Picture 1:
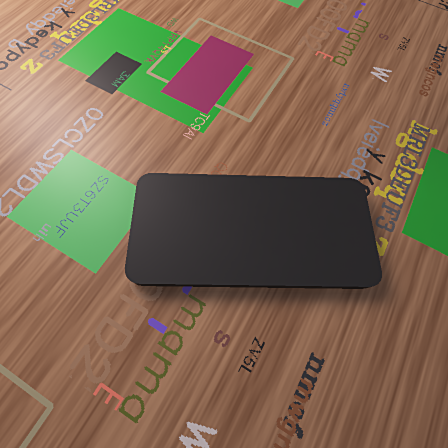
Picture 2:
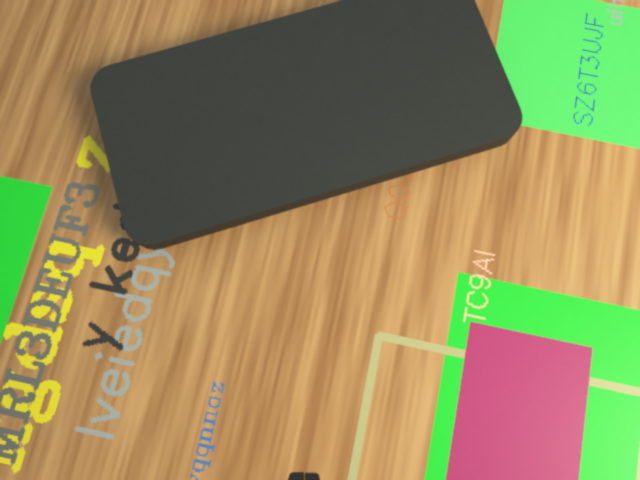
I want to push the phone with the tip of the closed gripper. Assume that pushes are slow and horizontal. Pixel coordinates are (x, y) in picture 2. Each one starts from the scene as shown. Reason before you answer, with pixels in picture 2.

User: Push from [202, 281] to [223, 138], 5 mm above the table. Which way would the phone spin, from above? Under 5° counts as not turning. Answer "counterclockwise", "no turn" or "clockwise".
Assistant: Center of mass: [305, 106]
Looking along the push, its line passes 31 mm left of the center of mass.
Pushing on the left turns it clockwise.
Answer: clockwise

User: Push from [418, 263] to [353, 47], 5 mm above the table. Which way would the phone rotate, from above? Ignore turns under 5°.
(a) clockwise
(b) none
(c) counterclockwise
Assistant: Center of mass: [305, 106]
Looking along the push, its line passes 26 mm right of the center of mass.
Pushing on the right turns it counterclockwise.
Answer: c

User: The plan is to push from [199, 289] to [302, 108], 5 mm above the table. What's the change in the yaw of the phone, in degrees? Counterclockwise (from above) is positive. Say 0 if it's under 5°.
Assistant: Center of mass: [305, 106]
Looking along the push, its line passes 1 mm left of the center of mass.
The fingertip meets that side 45° from head-on, so it slides along it, and the force ends up left of the center of mass.
That turns it clockwise.
Answer: -13
